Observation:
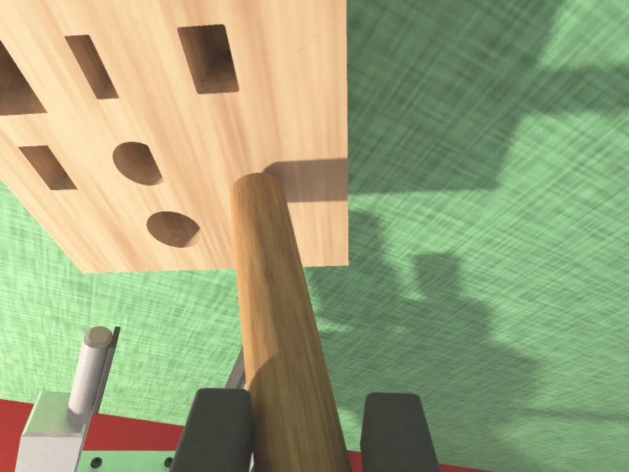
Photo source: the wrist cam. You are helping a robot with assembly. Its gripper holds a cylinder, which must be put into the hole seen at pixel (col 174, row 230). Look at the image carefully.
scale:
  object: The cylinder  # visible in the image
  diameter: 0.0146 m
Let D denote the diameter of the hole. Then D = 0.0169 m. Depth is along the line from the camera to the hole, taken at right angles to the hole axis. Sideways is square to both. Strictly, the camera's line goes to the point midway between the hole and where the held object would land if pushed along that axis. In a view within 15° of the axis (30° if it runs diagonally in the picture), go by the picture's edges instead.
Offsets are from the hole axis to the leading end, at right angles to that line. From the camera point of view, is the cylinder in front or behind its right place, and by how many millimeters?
In front, 28.4 mm

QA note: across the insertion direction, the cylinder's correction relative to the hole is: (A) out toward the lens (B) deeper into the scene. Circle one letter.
B

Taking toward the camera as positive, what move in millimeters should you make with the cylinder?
-28.4 mm

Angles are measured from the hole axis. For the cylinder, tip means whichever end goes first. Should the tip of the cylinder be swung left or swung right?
It should be swung right.

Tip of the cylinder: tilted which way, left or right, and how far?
11° to the left

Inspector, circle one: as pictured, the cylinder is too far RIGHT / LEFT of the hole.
Right

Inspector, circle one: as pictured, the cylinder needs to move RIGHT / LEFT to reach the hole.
Left

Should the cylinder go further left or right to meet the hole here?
left

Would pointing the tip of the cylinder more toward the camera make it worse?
No

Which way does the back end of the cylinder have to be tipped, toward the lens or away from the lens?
Away from the lens

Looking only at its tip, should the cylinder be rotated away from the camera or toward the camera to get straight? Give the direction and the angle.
Toward the camera, 6°
